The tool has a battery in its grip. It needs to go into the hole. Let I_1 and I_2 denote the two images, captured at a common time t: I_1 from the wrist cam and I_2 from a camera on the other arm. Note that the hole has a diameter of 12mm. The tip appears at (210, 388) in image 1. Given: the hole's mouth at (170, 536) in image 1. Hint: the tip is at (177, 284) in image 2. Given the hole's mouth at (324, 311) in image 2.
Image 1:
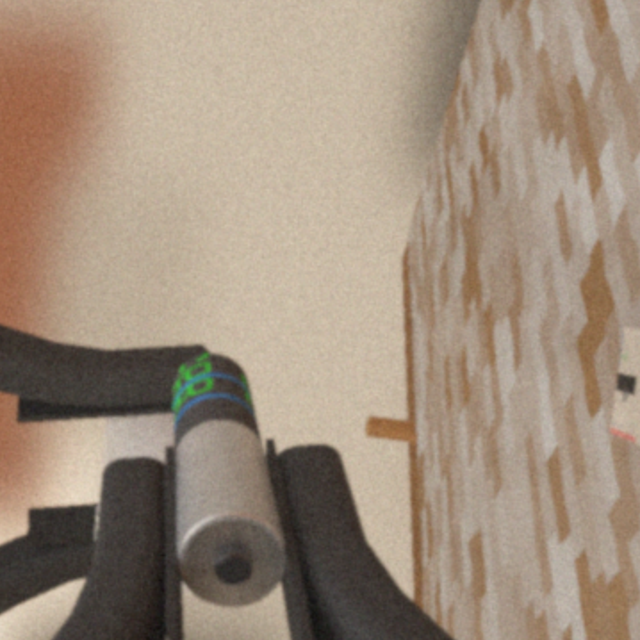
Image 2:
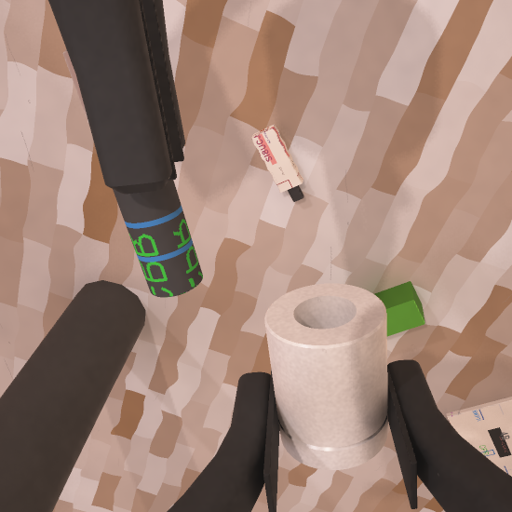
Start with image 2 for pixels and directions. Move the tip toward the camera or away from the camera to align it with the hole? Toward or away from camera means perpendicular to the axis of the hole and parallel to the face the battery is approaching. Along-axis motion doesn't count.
Toward
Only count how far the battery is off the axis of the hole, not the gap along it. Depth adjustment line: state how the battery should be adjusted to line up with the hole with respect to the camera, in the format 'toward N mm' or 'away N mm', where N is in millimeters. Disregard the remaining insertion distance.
toward 9.6 mm
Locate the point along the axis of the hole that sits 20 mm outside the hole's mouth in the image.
(317, 212)
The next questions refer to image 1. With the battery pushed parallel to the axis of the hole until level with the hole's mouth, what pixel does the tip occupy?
(209, 370)
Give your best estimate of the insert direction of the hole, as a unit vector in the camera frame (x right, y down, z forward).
[0.00, -0.39, 0.92]
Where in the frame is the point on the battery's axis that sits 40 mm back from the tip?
(229, 541)
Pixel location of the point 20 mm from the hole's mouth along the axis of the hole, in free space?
(172, 626)
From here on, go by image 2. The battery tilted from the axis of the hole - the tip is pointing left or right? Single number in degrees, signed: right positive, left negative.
6
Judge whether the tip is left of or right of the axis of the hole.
Left
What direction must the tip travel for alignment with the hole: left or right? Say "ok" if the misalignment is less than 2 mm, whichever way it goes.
Right
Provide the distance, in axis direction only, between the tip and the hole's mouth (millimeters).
5.4 mm
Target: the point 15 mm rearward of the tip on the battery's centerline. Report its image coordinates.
(153, 213)
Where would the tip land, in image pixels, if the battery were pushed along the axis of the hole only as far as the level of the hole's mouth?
(182, 308)
